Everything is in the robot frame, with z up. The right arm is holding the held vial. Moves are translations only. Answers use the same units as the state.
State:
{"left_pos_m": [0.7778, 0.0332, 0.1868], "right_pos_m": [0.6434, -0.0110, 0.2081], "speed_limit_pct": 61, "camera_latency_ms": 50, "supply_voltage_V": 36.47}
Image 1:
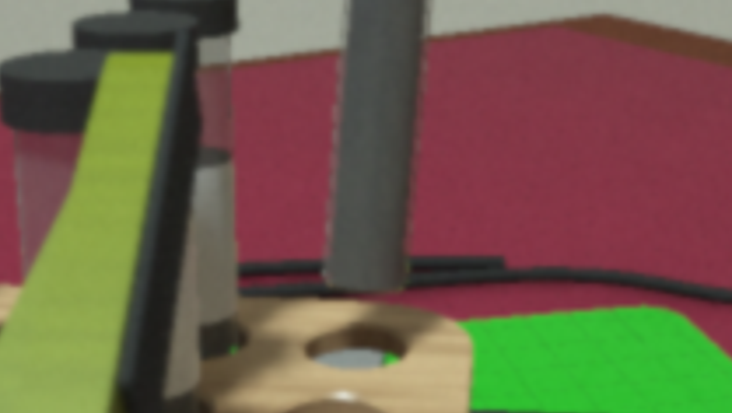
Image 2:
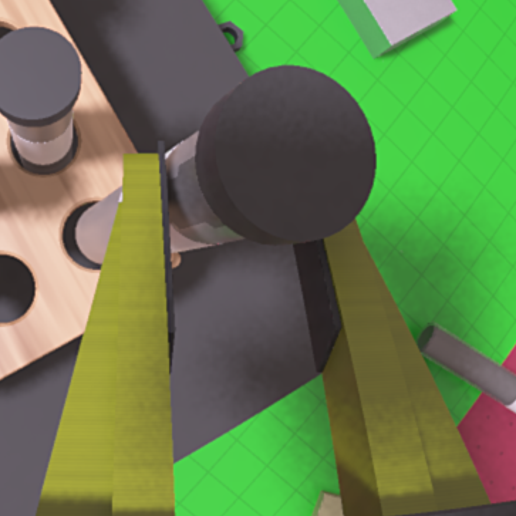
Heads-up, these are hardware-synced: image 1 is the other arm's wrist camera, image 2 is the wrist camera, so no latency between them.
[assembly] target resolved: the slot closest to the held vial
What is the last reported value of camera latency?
50 ms

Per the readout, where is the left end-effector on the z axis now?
0.1868 m
